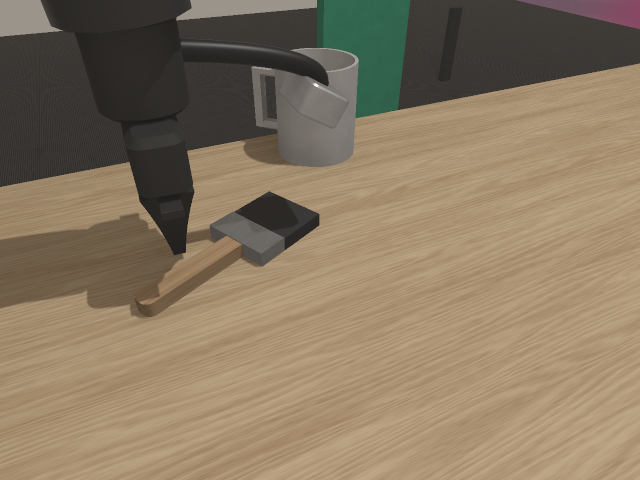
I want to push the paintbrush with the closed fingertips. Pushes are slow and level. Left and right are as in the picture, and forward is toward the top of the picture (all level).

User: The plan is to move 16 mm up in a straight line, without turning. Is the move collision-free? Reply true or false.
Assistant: true
